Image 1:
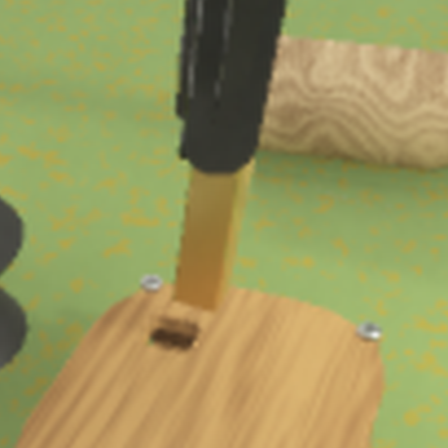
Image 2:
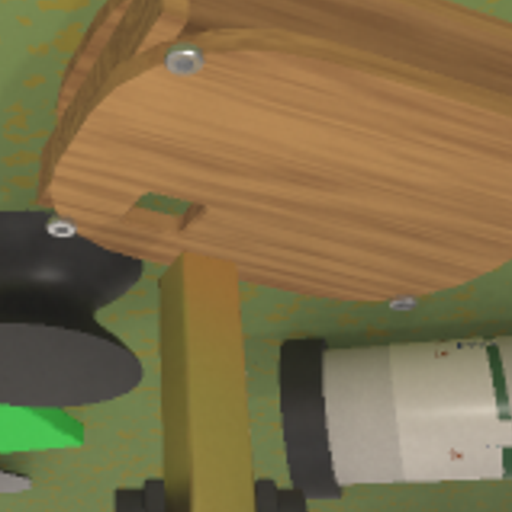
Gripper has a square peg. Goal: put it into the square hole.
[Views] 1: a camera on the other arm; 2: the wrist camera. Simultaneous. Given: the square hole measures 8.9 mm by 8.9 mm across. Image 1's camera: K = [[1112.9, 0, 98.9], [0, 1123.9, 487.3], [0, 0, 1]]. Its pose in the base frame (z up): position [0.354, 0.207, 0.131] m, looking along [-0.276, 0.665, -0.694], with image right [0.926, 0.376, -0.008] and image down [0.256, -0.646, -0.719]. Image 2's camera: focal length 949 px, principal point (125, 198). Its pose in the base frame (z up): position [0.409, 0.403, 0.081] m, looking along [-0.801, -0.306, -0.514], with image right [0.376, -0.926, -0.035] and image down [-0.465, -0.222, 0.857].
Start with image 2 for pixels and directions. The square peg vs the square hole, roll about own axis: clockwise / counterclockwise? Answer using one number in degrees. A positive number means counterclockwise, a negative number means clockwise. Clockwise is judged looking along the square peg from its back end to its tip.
0
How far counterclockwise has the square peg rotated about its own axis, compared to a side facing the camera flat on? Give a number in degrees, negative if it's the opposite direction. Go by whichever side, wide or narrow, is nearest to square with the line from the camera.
-27
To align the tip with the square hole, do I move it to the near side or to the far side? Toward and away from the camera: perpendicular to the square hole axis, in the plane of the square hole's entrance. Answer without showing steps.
far side
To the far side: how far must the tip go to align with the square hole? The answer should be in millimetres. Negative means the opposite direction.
4
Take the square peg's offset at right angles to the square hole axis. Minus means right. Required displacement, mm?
4 mm
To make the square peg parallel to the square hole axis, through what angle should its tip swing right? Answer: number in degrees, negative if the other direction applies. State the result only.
2
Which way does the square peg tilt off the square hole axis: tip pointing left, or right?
left
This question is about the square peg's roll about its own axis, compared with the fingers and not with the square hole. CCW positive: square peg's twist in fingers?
-22°
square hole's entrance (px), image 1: (171, 332)
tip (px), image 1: (200, 294)
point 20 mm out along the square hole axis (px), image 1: (175, 230)
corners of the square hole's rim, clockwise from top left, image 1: (155, 312), (203, 323), (186, 352), (138, 341)
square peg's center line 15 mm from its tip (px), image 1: (214, 215)
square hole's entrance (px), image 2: (163, 215)
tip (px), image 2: (197, 270)
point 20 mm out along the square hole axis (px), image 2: (161, 351)
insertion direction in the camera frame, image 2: [0.04, -0.86, 0.51]
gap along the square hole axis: 11 mm
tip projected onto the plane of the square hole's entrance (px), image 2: (196, 200)
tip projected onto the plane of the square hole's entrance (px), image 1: (197, 347)
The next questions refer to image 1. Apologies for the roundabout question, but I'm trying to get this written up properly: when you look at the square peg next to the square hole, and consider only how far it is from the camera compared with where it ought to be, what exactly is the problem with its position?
It's too close to the camera
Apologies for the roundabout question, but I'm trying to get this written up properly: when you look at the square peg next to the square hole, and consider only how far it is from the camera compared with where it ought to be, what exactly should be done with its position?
Move it farther from the camera
